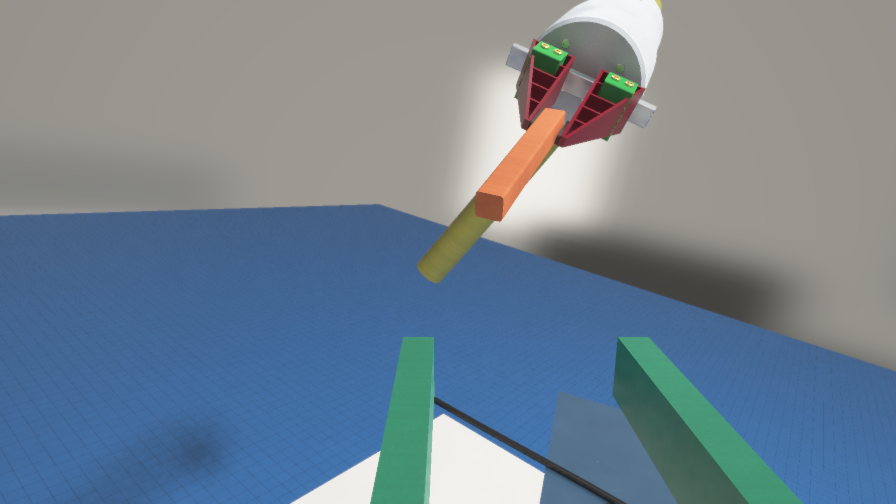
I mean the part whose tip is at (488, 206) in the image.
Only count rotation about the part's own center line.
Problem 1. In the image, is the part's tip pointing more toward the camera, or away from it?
toward

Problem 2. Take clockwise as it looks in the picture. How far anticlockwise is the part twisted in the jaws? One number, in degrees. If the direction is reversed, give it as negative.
16.6

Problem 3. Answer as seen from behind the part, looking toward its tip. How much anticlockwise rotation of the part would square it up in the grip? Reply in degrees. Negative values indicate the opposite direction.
16.6
